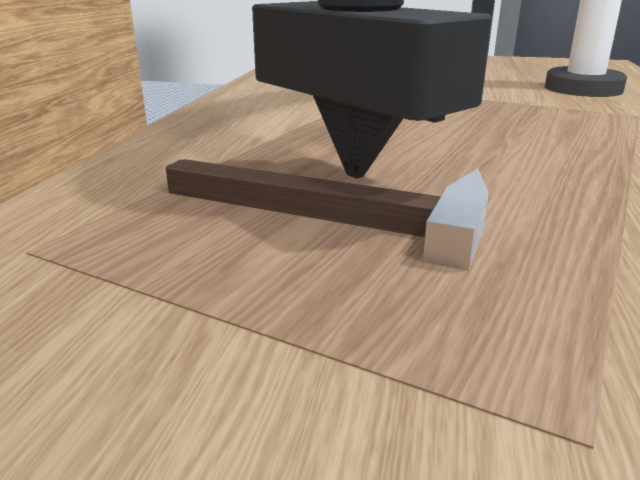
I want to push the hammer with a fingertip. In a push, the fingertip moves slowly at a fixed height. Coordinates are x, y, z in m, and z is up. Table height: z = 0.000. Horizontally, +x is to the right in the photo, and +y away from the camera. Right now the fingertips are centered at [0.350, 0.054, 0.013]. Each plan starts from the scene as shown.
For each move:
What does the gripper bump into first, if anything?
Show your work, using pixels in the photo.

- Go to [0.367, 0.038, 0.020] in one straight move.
Path of the gripper's tip: [355, 175] to [384, 175]
Height above the table: 0.013 m to 0.020 m
Nothing is in the way.
Answer: Nothing

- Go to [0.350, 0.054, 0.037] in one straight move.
Path of the gripper's tip: [355, 175] to [356, 140]
Height above the table: 0.013 m to 0.037 m
Nothing is in the way.
Answer: Nothing

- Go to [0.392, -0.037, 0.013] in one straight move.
Path of the gripper's tip: [355, 175] to [446, 236]
Height above the table: 0.013 m to 0.013 m
After 0.028 m, a finger hits the hammer at [382, 188].
Answer: The hammer

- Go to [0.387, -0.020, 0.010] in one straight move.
Path of the gripper's tip: [355, 175] to [431, 228]
Height above the table: 0.013 m to 0.010 m
After 0.028 m, a finger hits the hammer at [384, 188].
Answer: The hammer

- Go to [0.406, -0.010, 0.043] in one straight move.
Path of the gripper's tip: [355, 175] to [468, 164]
Height above the table: 0.013 m to 0.043 m
Nothing is in the way.
Answer: Nothing
